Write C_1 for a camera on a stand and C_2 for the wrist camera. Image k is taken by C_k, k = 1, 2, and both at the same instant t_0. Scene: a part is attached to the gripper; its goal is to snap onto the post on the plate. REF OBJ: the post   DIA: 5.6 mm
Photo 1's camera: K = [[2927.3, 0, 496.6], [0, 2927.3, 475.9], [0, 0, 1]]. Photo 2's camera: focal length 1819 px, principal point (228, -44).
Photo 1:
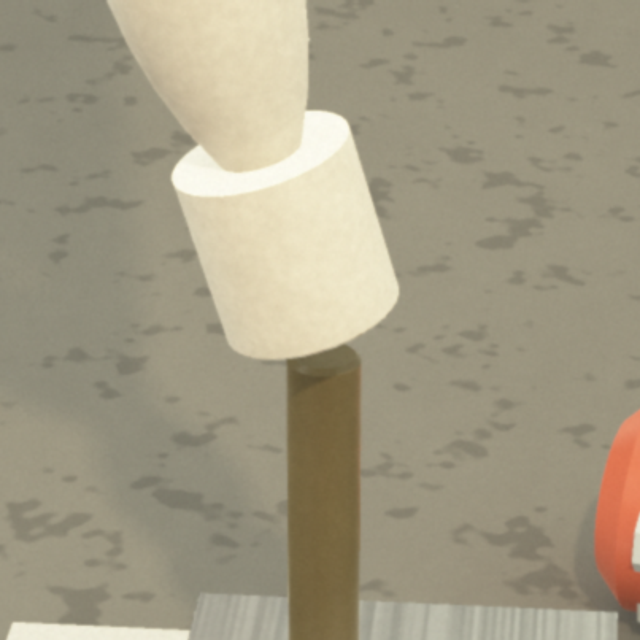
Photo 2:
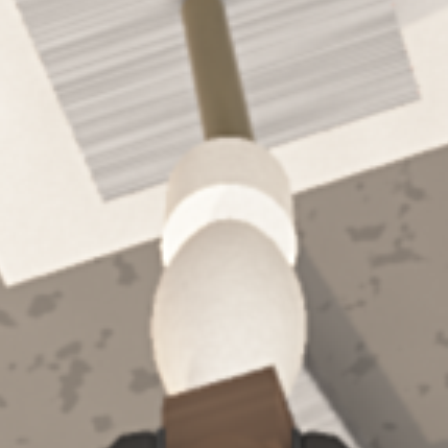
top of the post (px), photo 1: (324, 354)
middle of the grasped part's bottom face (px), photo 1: (313, 316)
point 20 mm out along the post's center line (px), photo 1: (324, 100)
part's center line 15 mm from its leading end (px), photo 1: (253, 132)
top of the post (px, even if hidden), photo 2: (237, 176)
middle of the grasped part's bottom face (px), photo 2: (229, 195)
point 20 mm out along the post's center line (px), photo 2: (262, 298)
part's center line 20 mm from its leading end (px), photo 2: (229, 276)
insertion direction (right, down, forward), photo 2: [-0.12, -0.49, 0.86]
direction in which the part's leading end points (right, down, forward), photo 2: [0.00, -0.25, 0.97]
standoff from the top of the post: 4 mm
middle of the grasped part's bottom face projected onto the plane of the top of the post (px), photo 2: (224, 174)
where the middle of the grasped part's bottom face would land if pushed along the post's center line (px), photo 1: (313, 361)

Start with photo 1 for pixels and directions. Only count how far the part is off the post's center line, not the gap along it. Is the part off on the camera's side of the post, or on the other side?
the camera's side

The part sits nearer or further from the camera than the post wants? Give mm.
Nearer, 1 mm.

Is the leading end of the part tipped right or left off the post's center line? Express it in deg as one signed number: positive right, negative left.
16

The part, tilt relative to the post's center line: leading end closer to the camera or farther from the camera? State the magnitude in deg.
0°

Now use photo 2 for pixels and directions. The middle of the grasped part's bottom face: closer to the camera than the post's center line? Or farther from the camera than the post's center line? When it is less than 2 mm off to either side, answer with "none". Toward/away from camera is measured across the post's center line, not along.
none

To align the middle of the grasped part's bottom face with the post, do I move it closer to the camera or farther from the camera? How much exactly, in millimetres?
0 mm
